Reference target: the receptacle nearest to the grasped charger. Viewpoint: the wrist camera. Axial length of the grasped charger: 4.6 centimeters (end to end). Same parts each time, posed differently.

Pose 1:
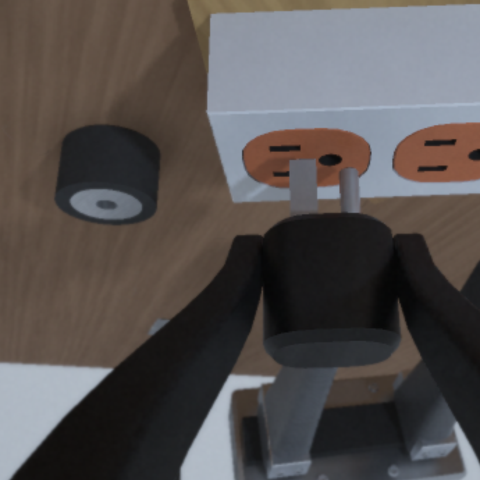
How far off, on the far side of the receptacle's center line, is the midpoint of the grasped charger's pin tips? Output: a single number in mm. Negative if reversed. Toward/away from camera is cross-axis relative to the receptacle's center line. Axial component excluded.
-1.6

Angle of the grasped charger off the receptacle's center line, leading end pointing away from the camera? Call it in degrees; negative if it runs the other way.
0
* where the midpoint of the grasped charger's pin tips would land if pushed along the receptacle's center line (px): (323, 156)
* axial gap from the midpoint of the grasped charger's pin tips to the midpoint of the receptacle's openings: 4.2 mm

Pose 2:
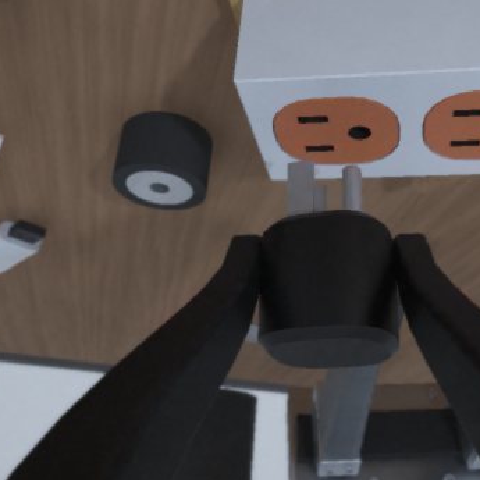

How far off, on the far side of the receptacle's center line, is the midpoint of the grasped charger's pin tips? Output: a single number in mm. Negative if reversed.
0.0

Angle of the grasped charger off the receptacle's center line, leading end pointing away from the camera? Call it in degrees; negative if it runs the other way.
-1
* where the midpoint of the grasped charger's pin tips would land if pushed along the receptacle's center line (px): (329, 133)
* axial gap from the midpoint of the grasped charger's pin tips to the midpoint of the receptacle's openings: 11.5 mm

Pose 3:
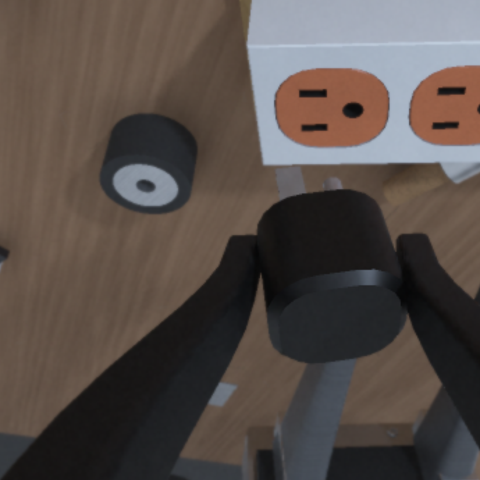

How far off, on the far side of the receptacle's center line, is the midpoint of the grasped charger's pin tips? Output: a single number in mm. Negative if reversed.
1.1

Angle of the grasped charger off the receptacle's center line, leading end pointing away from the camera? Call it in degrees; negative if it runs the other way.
9
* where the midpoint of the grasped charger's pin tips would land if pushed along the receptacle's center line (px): (310, 113)
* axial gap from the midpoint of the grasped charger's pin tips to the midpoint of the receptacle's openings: 26.9 mm

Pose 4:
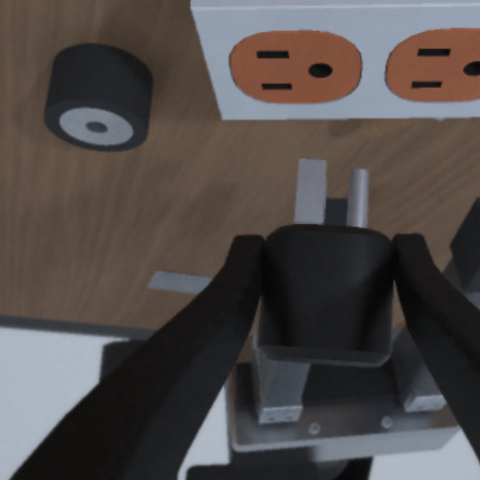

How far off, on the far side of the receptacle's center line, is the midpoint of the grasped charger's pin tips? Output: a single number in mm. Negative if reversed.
7.7

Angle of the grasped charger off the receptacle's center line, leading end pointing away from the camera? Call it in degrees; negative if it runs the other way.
-9
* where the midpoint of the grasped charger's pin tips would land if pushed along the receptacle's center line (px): (334, 89)
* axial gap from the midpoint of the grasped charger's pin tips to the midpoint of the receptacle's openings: 22.7 mm

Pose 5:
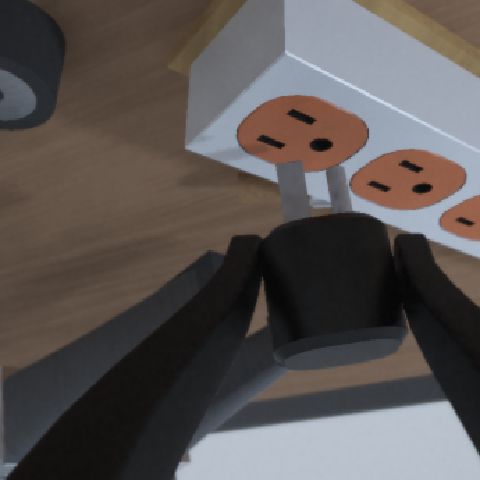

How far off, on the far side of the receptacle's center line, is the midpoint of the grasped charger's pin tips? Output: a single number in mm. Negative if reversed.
-0.4

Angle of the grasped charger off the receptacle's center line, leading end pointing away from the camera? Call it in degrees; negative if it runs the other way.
-6
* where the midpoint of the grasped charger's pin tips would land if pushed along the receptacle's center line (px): (309, 135)
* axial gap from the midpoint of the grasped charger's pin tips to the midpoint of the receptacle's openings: 10.7 mm

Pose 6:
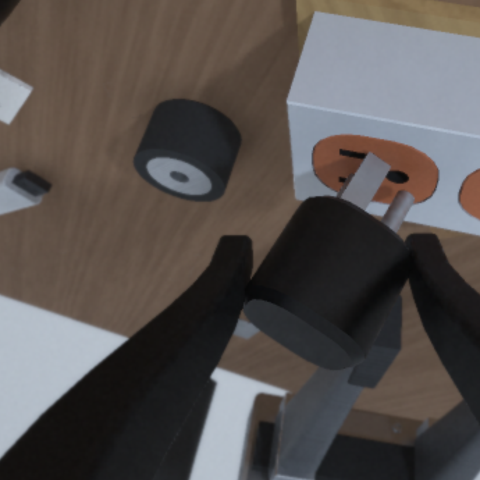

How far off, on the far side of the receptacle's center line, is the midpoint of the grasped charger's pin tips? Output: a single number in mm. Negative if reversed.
-1.3

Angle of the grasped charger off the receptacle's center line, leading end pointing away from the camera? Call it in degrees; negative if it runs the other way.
2
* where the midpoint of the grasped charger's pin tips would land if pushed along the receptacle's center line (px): (389, 172)
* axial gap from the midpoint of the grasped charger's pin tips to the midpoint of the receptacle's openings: 2.6 mm

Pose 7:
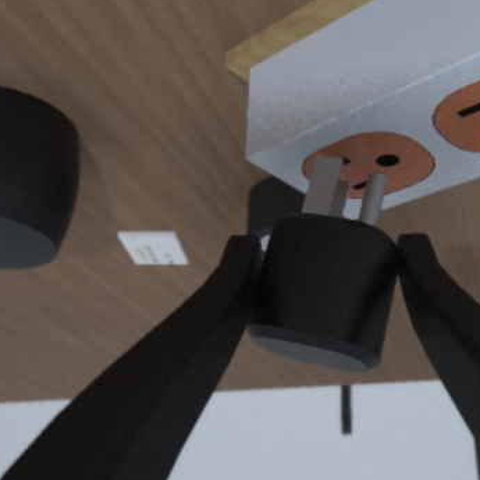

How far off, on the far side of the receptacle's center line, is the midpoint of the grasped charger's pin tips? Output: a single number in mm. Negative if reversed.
-4.7

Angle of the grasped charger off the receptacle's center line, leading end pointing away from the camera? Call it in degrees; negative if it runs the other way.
-4
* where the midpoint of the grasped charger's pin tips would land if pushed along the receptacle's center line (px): (354, 158)
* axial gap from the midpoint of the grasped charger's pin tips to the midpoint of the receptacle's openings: 3.7 mm

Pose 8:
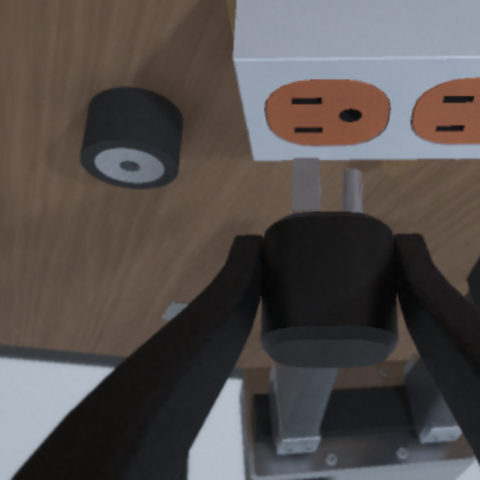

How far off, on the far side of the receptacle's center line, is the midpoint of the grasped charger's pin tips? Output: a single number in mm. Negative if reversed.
0.0

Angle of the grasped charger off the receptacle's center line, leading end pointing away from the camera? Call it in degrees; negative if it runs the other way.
0
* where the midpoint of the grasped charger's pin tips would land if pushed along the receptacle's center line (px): (327, 115)
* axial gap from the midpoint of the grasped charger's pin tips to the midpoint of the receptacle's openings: 16.6 mm
